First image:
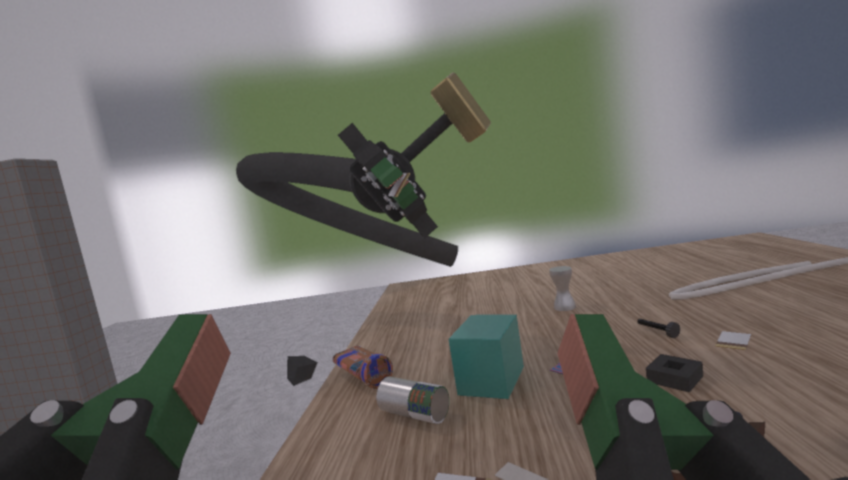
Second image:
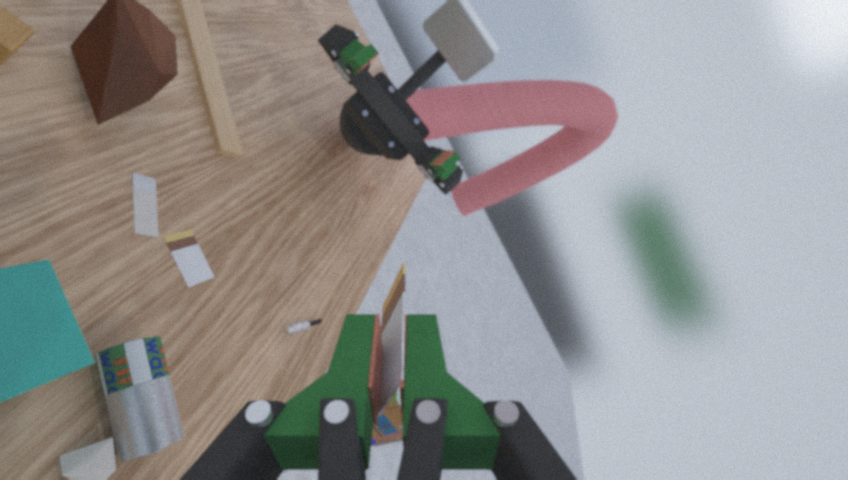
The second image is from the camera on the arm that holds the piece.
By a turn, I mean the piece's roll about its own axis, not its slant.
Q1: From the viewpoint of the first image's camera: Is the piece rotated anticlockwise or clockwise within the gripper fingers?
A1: Anticlockwise
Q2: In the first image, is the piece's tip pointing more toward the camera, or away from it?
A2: Toward
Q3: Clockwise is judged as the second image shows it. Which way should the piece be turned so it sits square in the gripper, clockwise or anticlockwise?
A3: Anticlockwise
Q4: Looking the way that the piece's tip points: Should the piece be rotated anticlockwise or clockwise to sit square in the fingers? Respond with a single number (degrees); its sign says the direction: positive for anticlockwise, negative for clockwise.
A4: 20
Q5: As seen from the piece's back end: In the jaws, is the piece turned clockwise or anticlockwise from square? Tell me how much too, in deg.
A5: Clockwise, 20°
